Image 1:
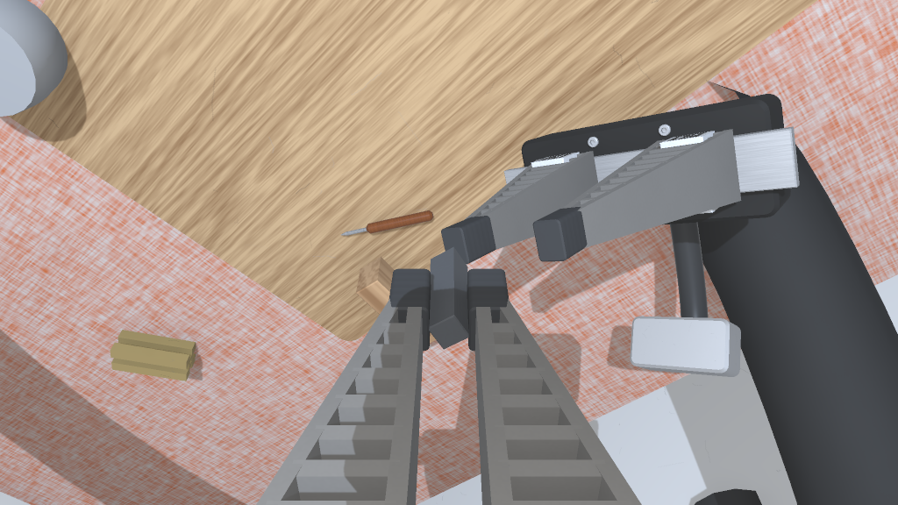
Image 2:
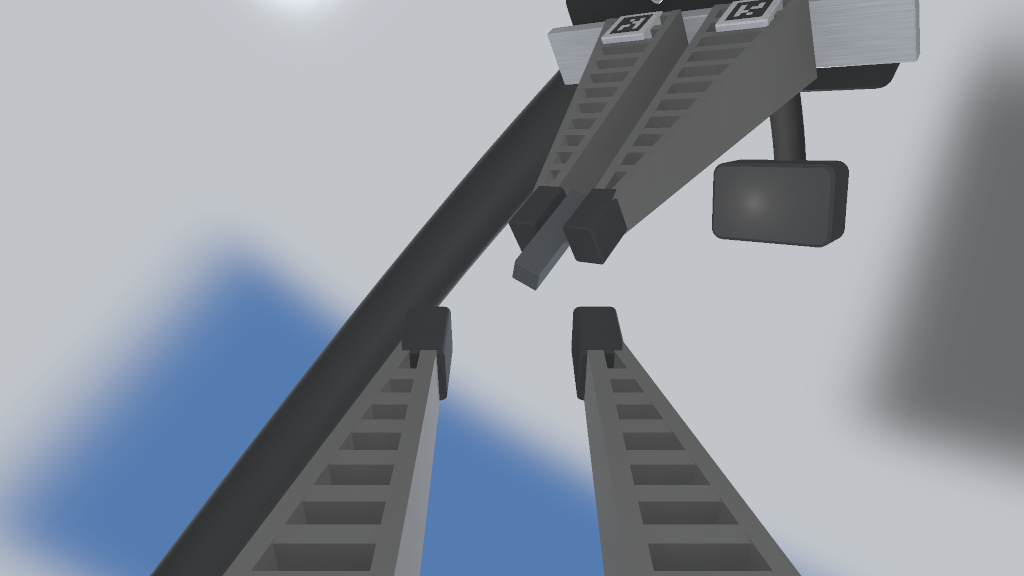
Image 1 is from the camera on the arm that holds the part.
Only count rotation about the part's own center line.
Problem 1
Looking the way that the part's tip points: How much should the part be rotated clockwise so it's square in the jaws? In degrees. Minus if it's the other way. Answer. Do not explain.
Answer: 31
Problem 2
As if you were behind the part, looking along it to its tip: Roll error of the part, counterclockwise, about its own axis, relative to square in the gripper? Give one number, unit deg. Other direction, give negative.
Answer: 31
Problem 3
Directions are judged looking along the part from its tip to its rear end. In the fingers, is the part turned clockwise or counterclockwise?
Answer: clockwise
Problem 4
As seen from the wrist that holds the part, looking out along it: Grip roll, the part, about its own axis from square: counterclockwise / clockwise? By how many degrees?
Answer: 31° counterclockwise
